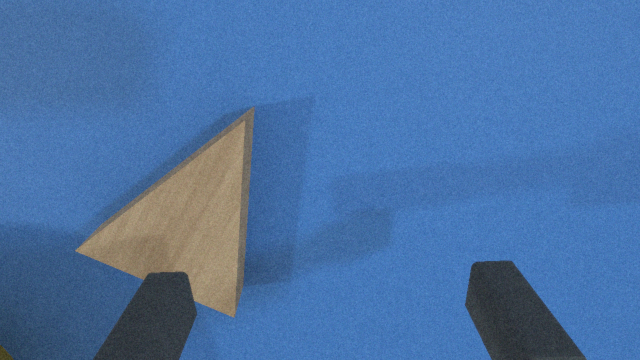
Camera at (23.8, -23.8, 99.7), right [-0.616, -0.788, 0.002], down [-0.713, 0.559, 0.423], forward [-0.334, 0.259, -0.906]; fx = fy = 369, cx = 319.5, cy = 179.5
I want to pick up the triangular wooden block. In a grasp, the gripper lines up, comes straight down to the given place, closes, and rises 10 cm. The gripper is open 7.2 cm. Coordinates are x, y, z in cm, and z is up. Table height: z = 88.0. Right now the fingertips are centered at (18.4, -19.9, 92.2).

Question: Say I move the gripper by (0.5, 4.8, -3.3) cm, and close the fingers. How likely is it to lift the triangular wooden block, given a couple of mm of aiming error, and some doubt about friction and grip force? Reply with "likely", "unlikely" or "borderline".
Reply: borderline

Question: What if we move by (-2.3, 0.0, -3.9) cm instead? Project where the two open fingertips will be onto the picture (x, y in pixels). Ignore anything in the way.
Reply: (269, 258) and (459, 252)

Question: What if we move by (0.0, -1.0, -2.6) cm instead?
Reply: (238, 223) and (464, 215)

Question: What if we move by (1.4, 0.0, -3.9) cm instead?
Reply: (199, 190) and (406, 183)
